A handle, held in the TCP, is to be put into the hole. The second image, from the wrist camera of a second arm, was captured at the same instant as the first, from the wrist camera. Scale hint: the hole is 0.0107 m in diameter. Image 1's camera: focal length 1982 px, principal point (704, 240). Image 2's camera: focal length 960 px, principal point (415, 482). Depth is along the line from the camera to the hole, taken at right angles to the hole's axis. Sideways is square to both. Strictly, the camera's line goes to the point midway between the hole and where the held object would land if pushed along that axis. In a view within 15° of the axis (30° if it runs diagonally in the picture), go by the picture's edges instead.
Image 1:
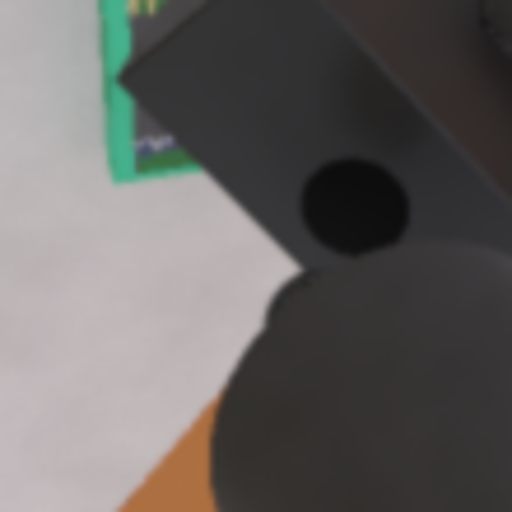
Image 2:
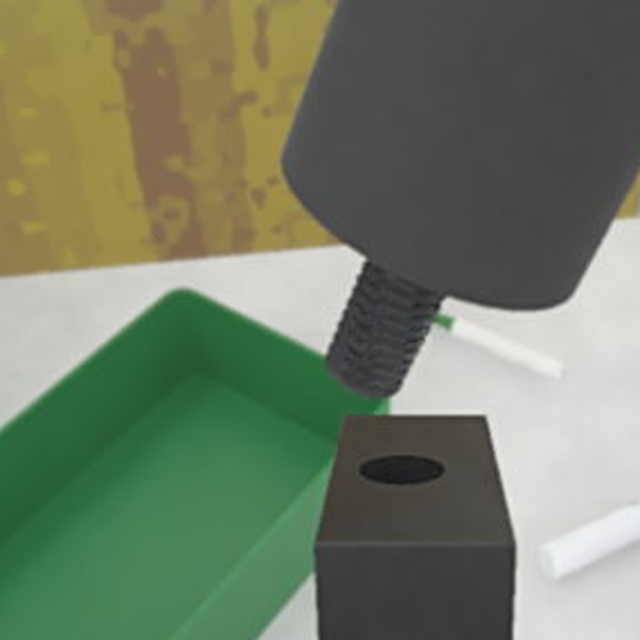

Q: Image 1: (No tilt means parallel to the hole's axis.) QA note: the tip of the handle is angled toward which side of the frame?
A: Left

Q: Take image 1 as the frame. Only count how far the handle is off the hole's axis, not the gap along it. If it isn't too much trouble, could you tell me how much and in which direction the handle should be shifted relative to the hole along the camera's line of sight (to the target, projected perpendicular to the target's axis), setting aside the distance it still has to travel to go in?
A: 4.9 mm toward the camera
